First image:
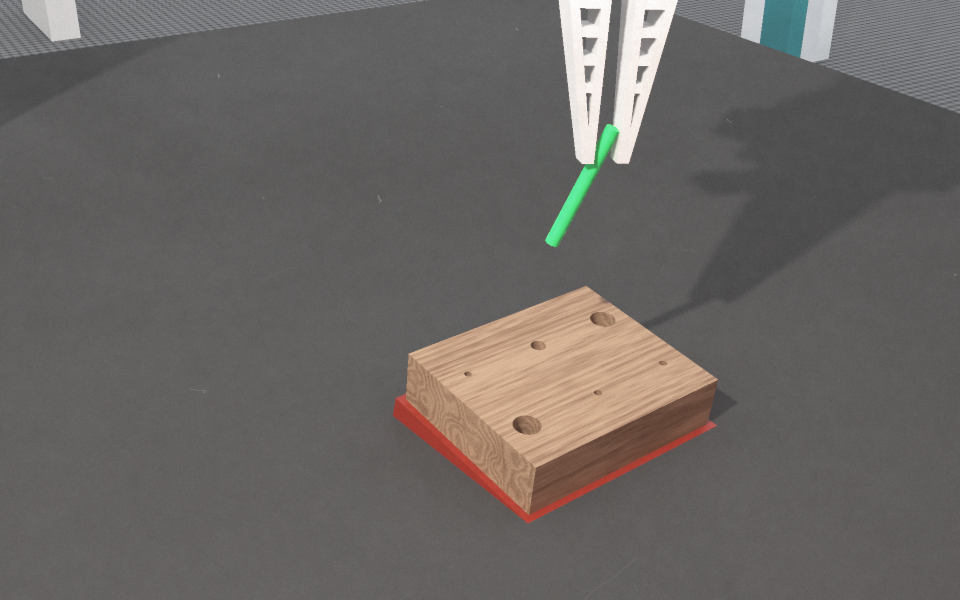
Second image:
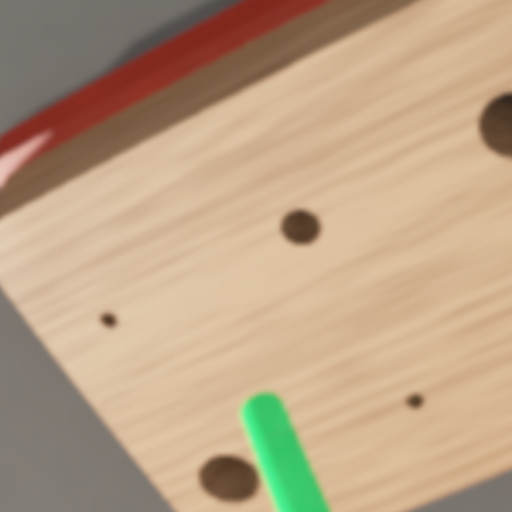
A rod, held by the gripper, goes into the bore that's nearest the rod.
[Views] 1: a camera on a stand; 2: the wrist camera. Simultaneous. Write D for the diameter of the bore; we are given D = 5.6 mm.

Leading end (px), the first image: [552, 242]
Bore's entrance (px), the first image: [538, 345]
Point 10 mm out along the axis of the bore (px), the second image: [293, 265]
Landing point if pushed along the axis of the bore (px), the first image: [538, 343]
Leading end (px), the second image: [262, 410]
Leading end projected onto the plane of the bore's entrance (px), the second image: [301, 220]
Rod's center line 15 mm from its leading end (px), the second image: [298, 497]
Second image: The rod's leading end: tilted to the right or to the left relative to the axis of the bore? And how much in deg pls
Left, 19 degrees
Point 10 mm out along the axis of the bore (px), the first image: [541, 322]
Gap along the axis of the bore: 42 mm
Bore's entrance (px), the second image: [300, 227]
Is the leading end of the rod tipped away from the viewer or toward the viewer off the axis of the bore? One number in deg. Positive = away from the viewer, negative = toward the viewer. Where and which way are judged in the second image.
5
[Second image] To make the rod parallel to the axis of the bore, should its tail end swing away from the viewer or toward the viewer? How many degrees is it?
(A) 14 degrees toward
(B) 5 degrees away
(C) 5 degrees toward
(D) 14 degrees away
B
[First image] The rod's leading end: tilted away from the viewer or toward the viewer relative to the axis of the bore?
Toward
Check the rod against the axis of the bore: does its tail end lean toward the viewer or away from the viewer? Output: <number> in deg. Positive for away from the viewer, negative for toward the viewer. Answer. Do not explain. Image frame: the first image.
6
